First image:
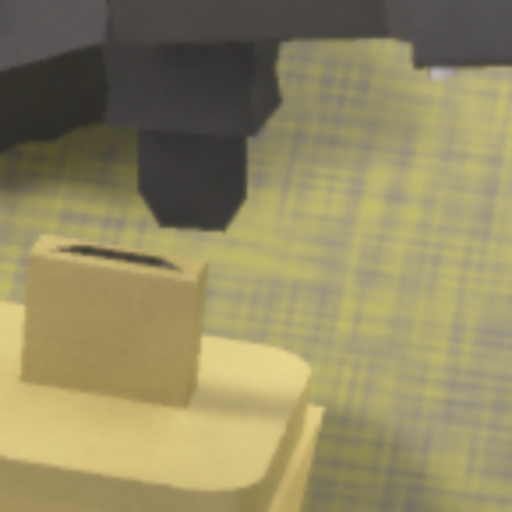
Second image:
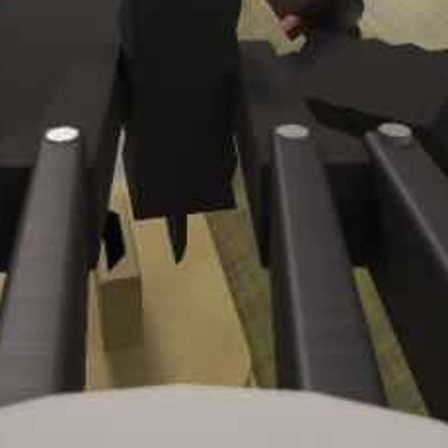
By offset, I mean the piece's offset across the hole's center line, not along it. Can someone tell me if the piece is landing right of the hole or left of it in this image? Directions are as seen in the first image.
It's landing right of it.
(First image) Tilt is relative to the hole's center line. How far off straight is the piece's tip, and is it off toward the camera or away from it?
3°, toward the camera
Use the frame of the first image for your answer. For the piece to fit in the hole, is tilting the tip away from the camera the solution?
Yes
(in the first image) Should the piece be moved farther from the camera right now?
No
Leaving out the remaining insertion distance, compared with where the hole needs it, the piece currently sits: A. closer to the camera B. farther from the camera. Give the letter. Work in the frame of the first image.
B
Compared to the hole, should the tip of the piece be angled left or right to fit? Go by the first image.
Left.
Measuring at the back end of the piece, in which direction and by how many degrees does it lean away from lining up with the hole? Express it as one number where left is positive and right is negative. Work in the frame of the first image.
+5°
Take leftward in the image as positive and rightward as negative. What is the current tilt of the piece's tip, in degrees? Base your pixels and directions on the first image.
-5°
